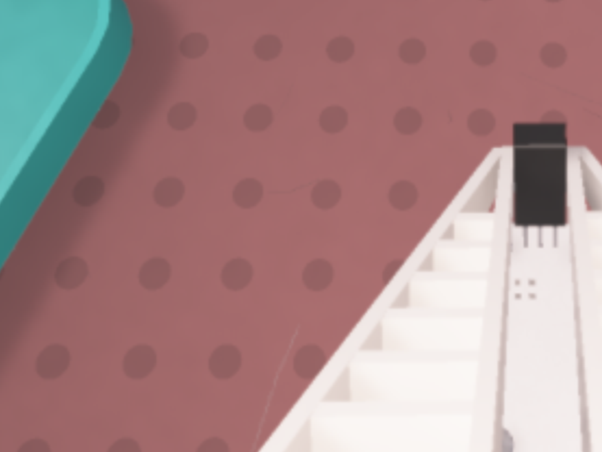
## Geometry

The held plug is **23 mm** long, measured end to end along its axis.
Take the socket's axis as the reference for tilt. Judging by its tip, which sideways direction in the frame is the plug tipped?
Right
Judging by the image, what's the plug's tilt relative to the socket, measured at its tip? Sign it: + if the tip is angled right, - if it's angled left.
6°
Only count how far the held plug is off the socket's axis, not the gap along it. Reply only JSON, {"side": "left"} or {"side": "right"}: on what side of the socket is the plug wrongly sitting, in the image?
{"side": "right"}
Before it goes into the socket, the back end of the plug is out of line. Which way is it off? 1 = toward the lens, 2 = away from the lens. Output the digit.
2
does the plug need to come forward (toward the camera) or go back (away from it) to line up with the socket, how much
forward, 4.8 mm
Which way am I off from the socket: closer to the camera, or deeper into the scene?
Deeper into the scene.
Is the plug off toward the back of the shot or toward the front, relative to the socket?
Toward the back
